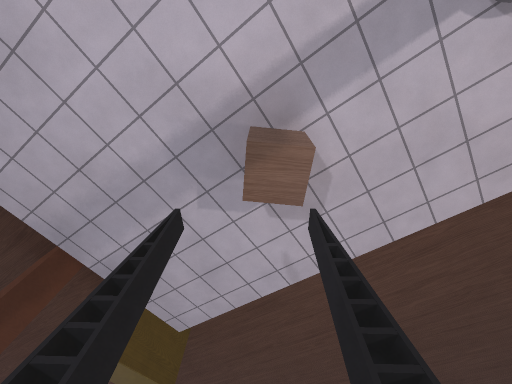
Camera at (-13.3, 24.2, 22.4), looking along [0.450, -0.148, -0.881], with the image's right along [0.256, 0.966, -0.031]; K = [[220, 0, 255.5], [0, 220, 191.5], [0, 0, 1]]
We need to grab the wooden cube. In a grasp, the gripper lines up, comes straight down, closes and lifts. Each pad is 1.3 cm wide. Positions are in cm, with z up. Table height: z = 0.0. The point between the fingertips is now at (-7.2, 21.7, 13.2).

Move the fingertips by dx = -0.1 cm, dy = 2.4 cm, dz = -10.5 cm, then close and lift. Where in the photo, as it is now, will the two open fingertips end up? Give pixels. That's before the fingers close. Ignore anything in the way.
(243, 146) and (314, 146)

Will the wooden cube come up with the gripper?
Yes

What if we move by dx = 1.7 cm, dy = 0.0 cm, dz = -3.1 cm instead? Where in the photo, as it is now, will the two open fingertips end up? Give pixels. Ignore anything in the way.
(207, 212) and (304, 212)

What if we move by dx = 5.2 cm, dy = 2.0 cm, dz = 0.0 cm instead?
(247, 281) and (356, 282)
